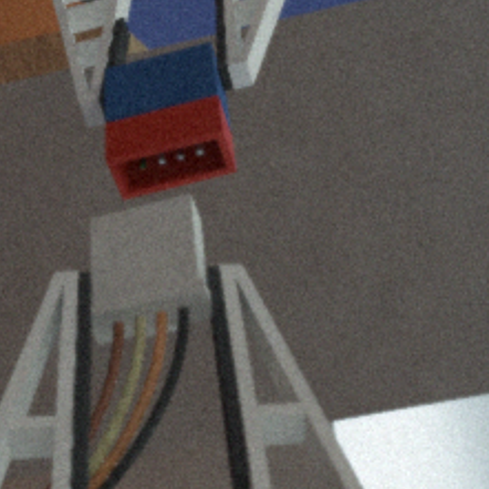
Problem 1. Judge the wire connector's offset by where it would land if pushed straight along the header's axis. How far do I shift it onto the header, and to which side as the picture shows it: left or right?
4 mm to the right

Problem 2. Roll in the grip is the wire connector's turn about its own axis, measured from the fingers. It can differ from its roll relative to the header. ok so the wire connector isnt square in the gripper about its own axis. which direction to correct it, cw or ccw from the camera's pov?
cw

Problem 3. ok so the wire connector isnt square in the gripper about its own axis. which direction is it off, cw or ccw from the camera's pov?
ccw

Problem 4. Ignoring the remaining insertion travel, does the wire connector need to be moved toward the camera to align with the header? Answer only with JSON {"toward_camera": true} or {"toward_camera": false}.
{"toward_camera": true}

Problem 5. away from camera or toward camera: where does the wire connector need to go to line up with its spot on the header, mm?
toward camera, 2 mm

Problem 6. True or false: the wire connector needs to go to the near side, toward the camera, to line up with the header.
True
